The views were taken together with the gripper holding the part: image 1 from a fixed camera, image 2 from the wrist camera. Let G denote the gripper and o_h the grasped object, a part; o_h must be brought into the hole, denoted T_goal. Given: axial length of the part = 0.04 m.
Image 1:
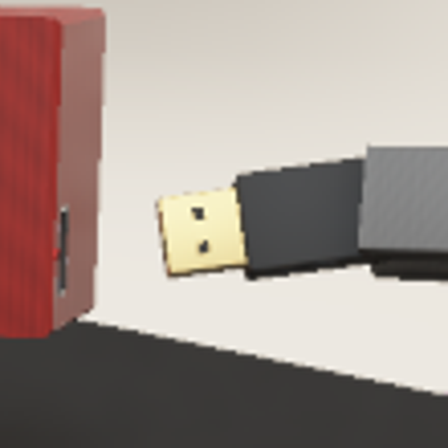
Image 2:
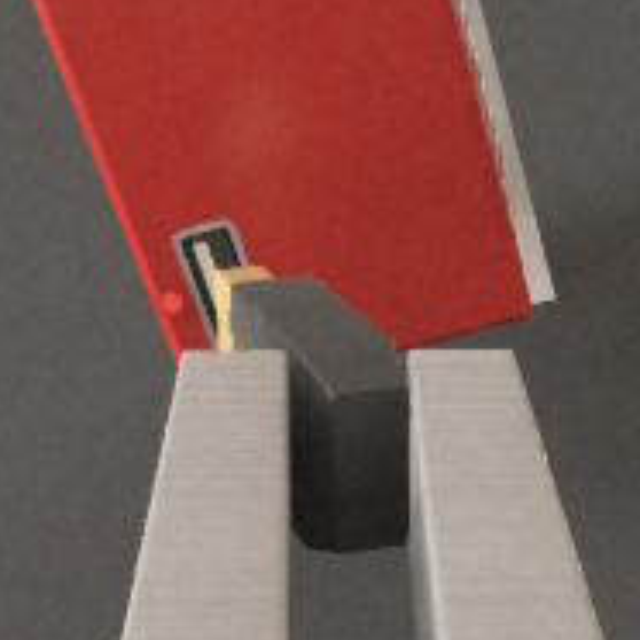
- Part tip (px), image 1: [162, 238]
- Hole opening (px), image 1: [63, 250]
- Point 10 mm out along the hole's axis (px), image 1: [127, 253]
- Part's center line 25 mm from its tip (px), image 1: [324, 216]
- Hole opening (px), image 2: [223, 287]
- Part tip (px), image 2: [242, 333]
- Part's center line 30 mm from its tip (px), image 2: [335, 431]
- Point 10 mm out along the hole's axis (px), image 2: [219, 336]
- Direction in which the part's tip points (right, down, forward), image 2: [-0.27, -0.33, 0.91]
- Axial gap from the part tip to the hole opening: 15 mm
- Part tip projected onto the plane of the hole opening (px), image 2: [245, 259]
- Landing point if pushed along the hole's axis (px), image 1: [67, 234]

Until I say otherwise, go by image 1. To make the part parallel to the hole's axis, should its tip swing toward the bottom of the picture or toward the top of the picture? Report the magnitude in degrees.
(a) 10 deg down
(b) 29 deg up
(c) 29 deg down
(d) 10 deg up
d

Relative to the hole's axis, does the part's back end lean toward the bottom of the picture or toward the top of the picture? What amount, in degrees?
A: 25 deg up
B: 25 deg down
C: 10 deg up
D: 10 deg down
C

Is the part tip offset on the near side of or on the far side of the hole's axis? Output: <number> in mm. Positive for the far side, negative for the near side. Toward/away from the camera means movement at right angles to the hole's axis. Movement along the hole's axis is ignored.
3

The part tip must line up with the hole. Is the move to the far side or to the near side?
Near side

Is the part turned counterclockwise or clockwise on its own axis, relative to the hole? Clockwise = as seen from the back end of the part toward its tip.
Clockwise

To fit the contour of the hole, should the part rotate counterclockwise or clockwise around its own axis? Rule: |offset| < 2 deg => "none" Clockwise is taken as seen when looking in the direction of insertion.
Counterclockwise

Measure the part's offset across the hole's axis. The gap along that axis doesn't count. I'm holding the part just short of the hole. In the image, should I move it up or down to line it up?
down

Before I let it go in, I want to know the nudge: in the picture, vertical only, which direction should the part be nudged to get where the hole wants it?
Down

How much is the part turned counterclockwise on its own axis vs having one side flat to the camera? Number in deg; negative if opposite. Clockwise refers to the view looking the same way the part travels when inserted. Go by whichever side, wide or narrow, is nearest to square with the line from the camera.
-11

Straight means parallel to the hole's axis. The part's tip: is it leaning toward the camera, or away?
toward

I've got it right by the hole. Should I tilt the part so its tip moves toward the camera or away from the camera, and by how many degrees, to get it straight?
Tip away from the camera, 18°

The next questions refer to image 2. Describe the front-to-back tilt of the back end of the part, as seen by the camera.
Leaning toward the camera

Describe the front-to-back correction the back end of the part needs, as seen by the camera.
Leaning away from the camera
